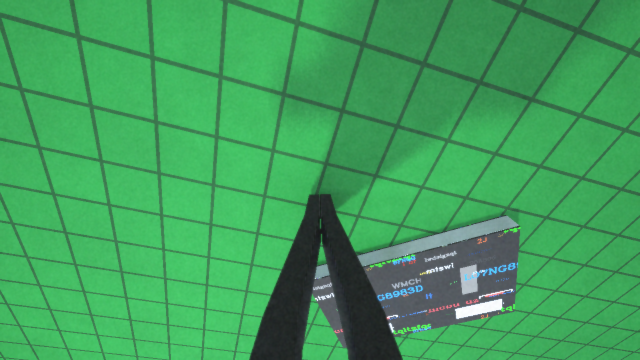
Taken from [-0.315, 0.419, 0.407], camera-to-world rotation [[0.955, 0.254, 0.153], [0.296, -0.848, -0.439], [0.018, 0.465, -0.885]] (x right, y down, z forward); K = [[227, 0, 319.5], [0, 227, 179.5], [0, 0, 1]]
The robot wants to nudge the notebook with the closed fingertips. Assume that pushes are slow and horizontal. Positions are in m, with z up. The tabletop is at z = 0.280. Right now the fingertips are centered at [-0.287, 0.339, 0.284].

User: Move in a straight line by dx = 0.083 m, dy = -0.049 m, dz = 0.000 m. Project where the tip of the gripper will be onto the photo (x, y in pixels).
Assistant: [400, 280]

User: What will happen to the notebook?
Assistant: It slides along with almost no turn.

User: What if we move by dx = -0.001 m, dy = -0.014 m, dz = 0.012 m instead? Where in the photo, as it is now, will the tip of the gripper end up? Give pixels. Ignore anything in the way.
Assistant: [311, 235]

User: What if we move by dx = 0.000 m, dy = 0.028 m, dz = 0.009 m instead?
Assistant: [335, 176]
